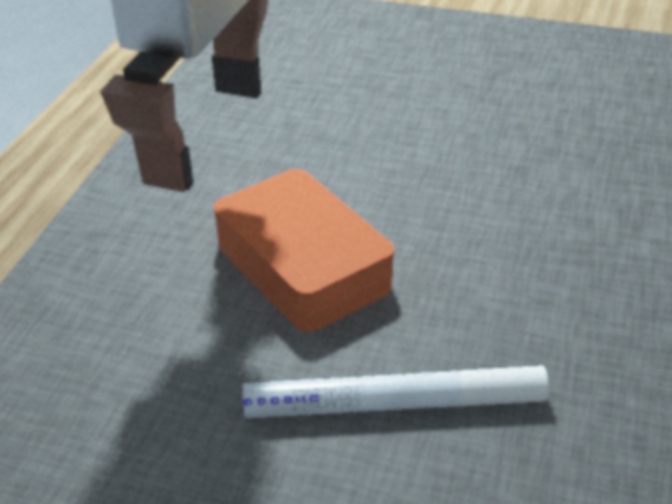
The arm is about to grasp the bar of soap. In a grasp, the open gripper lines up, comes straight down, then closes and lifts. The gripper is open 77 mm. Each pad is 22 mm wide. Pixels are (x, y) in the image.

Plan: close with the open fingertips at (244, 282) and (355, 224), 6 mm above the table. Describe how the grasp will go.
It's held firmly, and lifts cleanly.
